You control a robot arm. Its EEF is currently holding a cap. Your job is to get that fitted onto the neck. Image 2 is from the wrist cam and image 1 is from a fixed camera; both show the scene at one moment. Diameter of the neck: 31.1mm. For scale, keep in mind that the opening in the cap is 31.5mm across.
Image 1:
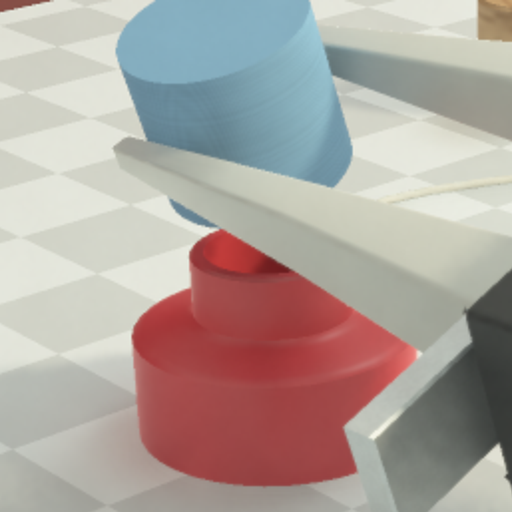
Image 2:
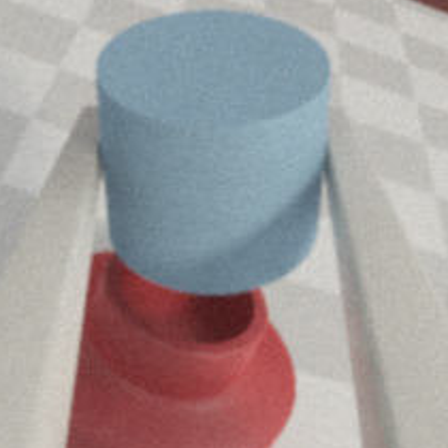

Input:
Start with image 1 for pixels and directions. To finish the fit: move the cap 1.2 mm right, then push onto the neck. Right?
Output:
No. Tilt the cap's upper end 13.1° right and 13.8° to the far side, pivoting on its leading end. Then make that move, and slide it straight on.
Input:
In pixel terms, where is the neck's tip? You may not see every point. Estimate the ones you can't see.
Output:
(270, 248)
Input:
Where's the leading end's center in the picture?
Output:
(260, 171)
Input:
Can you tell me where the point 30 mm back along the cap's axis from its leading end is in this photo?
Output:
(214, 33)
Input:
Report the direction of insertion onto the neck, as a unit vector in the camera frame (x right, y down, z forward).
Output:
[0.01, 0.88, 0.48]
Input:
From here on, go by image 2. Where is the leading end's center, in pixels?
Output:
(213, 223)
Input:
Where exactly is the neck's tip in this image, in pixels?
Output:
(188, 290)
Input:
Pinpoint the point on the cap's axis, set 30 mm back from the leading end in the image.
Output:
(213, 70)
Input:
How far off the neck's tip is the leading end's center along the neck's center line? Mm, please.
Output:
15.3 mm
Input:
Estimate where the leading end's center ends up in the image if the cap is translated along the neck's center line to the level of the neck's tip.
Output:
(185, 285)
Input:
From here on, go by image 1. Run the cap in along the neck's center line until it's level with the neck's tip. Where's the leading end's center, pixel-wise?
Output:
(264, 248)
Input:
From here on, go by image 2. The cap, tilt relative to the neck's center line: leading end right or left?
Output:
right
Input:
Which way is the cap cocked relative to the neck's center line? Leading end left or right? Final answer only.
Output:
right
